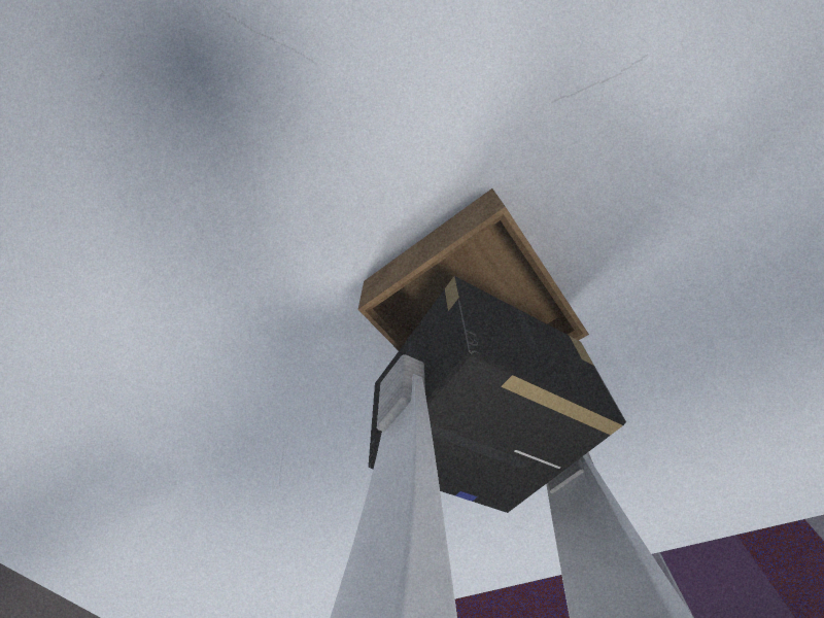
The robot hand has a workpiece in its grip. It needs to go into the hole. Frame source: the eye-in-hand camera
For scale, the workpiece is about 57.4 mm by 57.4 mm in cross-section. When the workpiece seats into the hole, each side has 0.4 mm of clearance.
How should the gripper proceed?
Swing the workpiece's back end 4 degrees to the near side, pivoting on its leading end. Turn it 22 degrees clockwise, as seen from its back end. Shift the workpiece 4.4 mm right and 11.7 mm to the near side. Then push it straight in.
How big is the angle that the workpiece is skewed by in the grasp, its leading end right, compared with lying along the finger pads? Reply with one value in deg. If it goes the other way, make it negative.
0
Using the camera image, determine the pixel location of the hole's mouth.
(476, 322)
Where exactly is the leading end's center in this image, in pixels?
(474, 361)
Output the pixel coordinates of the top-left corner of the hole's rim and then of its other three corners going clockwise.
(372, 311), (501, 222), (576, 333), (456, 399)
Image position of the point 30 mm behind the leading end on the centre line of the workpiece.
(487, 422)
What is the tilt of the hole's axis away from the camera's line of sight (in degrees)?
34 degrees
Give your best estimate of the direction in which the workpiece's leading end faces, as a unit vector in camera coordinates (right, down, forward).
[-0.02, -0.57, 0.82]
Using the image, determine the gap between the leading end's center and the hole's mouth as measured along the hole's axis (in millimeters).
8.9 mm
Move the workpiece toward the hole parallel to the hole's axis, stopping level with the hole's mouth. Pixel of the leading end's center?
(471, 347)
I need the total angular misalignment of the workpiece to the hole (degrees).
4 degrees
